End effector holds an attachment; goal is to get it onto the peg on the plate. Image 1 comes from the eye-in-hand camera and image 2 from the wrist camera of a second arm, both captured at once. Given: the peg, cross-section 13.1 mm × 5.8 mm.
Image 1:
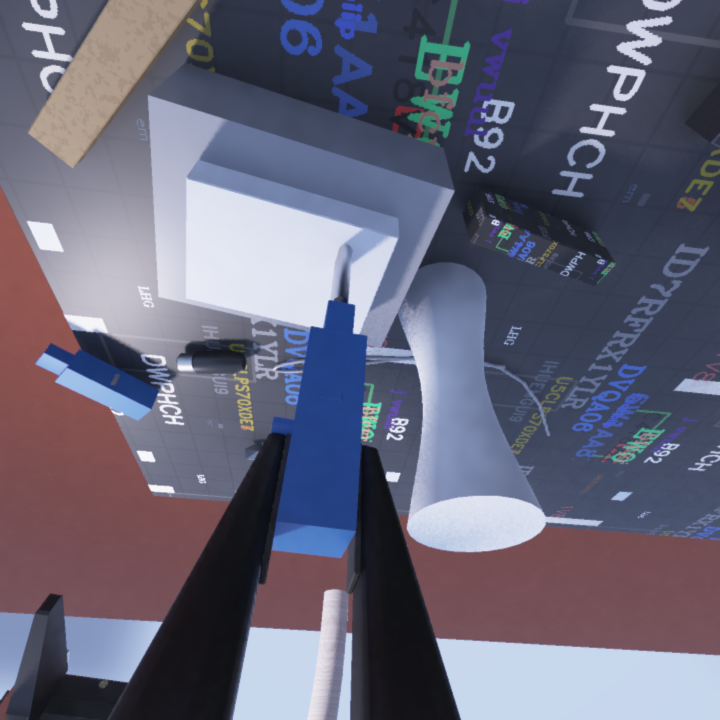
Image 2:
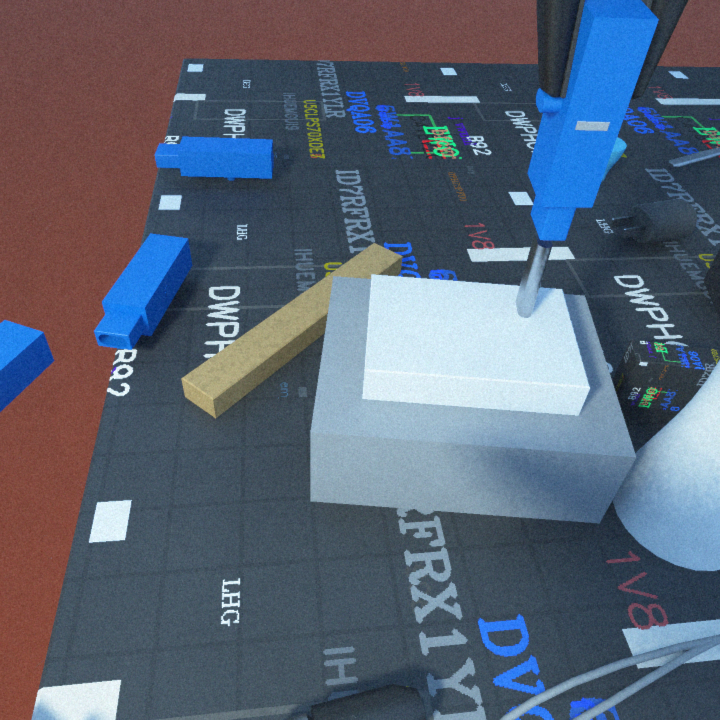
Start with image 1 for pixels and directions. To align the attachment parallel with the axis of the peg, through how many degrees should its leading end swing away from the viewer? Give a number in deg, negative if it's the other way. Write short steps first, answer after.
Leading end at (338, 318)
50 mm back along its center line: (323, 439)
If it were straight, that would be at (327, 434)
The difference has a component of 5.5 px away from the viewer
At about 1.93 px/mm, that's 5.5 / 1.93 = 2.8 mm
Its rear end leans asin(2.8 / 50) = 3° that way, so its leading end points toward the viewer
Final answer: 3

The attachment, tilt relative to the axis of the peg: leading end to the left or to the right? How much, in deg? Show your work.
Leading end at (338, 318)
50 mm back along its center line: (323, 439)
If it were straight, that would be at (327, 434)
The difference has a component of 3.3 px to the left
At about 3.48 px/mm, that's 3.3 / 3.48 = 0.9 mm
Its rear end leans asin(0.9 / 50) = 1° that way, so its leading end points to the right
Final answer: 1 degree right

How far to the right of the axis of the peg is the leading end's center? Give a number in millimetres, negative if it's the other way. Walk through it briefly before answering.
Leading end at (338, 318), peg at (338, 310)
Gap along the axis ≈ 4.9 mm
Pushed straight on, it lands at (339, 309)
Its miss has a component of 1.0 px to the right
Scale that way ≈ 2.7 px/mm
Offset = 1.0 / 2.7 = 0.4 mm
Final answer: 0.4

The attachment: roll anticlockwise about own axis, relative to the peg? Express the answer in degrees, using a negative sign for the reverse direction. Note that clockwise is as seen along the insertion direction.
5

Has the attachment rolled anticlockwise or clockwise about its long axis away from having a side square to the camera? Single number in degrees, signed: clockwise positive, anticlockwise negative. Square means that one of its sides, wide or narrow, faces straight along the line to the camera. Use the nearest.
4

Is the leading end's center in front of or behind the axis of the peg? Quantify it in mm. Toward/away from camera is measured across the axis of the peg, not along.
0.2 mm in front

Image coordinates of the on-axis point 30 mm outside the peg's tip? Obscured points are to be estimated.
(332, 370)

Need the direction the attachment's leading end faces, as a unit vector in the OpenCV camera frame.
[0.05, -0.76, 0.64]

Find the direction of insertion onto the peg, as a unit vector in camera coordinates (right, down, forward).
[0.03, -0.73, 0.69]

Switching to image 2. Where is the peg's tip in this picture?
(543, 238)

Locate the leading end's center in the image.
(547, 227)

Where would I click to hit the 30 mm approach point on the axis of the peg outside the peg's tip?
(564, 166)

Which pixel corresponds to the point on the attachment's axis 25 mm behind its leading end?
(565, 168)

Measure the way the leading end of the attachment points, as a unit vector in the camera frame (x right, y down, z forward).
[-0.05, 0.68, 0.73]

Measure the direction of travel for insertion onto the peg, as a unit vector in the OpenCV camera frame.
[-0.06, 0.73, 0.68]

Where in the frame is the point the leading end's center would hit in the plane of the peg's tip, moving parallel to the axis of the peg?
(544, 238)
